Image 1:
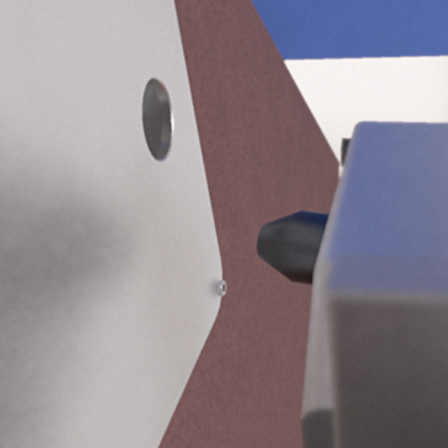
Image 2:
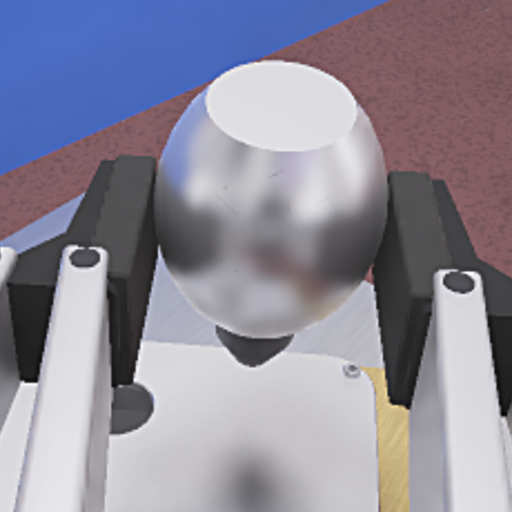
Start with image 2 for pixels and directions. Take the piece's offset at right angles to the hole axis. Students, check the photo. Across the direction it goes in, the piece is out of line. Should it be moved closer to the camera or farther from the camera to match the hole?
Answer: Farther

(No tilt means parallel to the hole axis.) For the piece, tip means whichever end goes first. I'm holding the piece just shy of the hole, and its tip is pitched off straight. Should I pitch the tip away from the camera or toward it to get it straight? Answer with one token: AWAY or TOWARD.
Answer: TOWARD

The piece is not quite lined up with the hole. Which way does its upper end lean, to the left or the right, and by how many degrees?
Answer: To the right, 3°

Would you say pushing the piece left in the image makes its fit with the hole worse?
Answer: No

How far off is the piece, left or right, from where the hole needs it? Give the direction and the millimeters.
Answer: 30.0 mm right
